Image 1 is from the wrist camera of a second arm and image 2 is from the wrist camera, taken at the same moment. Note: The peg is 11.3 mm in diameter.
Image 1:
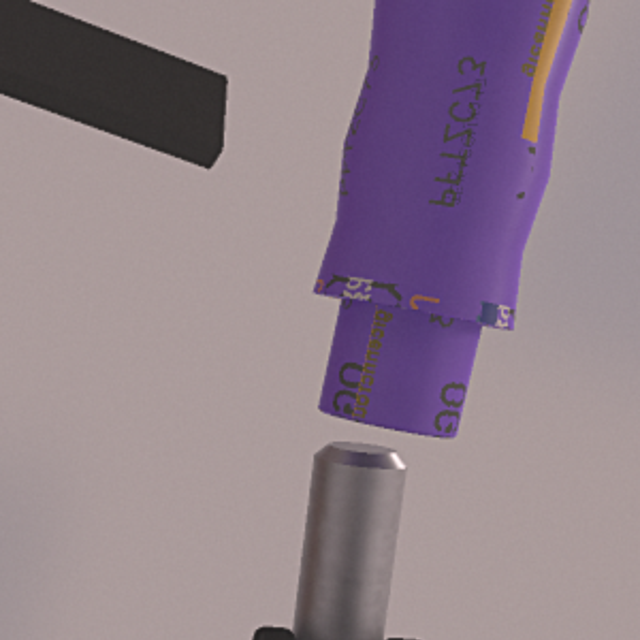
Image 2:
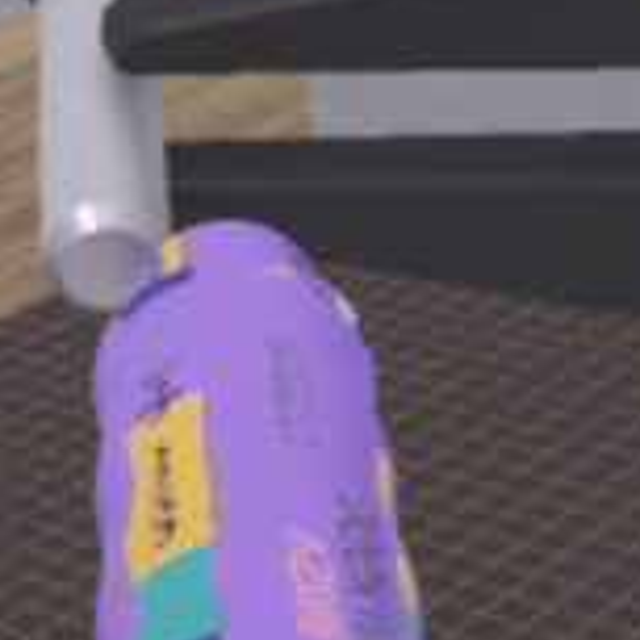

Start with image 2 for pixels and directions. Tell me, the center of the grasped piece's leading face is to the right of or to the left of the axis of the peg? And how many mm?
9.7 mm right
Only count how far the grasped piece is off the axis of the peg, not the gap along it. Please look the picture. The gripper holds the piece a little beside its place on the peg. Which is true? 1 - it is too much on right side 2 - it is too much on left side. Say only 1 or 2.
1
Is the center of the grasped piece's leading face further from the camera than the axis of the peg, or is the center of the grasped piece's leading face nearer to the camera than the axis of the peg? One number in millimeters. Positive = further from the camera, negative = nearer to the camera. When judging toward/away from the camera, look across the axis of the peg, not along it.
1.8
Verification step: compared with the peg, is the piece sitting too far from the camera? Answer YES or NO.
YES
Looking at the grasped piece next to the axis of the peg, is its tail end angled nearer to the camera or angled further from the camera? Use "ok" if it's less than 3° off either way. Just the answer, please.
nearer
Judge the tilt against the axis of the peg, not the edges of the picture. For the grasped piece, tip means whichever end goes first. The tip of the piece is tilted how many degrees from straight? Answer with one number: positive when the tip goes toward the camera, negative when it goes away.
-6°
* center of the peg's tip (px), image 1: (362, 447)
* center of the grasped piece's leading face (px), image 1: (386, 424)
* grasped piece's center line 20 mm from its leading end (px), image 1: (425, 246)
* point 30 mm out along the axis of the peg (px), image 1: (395, 194)
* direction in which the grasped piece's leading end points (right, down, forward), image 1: [-0.19, 0.97, 0.17]
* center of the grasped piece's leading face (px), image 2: (225, 303)
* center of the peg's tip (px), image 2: (107, 267)
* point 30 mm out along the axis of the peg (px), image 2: (117, 485)
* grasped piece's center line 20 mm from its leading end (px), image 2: (237, 427)
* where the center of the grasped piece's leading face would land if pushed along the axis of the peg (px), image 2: (222, 275)
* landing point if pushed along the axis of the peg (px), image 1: (381, 461)
